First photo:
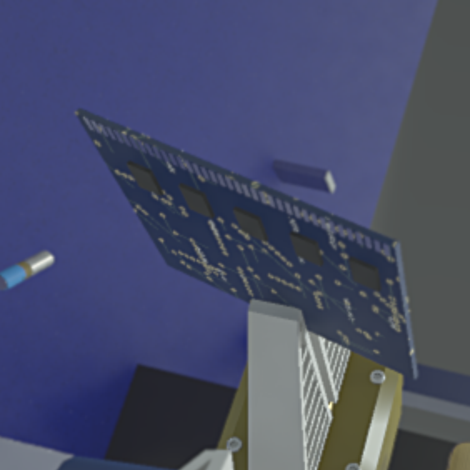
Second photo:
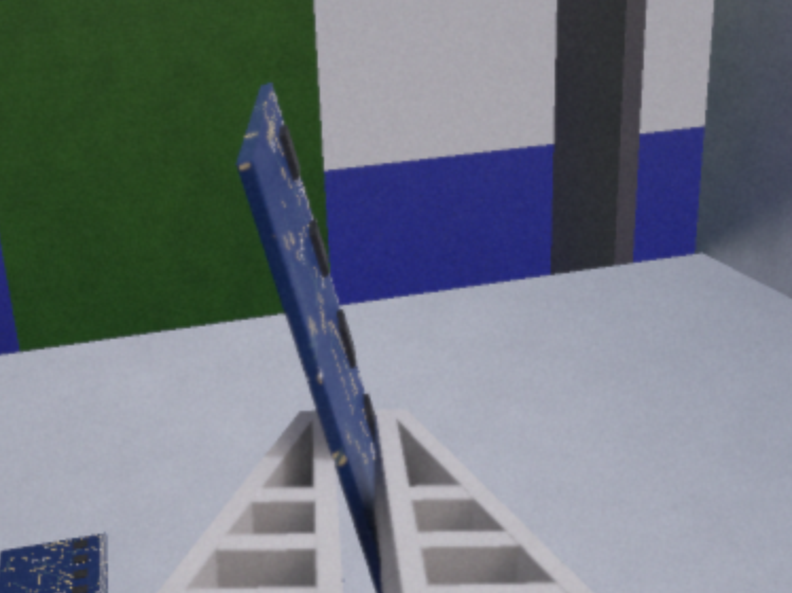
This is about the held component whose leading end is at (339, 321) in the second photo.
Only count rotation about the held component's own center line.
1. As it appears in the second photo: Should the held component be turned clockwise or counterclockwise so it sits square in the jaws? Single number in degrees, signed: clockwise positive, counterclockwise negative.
16

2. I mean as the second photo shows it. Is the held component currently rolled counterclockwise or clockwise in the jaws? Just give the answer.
Counterclockwise

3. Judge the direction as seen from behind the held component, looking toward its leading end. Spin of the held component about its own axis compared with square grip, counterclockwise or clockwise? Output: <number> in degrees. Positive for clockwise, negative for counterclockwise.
-16
